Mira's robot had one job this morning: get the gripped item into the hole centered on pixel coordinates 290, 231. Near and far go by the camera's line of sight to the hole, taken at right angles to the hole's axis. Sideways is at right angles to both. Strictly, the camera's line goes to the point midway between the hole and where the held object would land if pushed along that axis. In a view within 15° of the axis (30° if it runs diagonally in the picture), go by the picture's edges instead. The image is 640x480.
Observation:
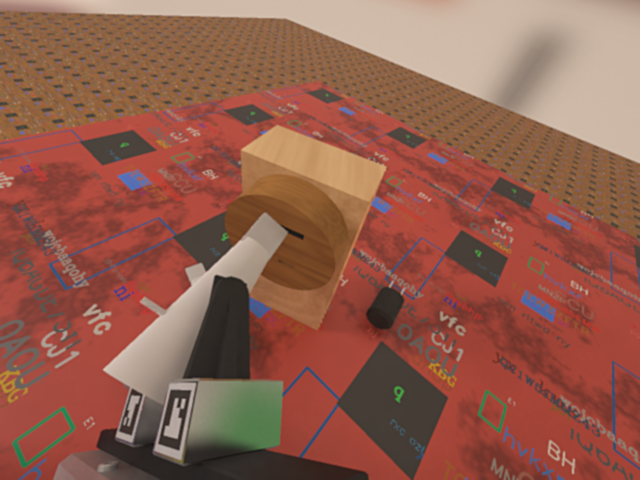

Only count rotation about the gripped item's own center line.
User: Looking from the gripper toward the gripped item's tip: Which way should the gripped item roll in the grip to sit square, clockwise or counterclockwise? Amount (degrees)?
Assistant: clockwise, 10 deg
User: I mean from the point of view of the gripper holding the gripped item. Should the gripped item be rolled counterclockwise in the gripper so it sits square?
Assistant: no
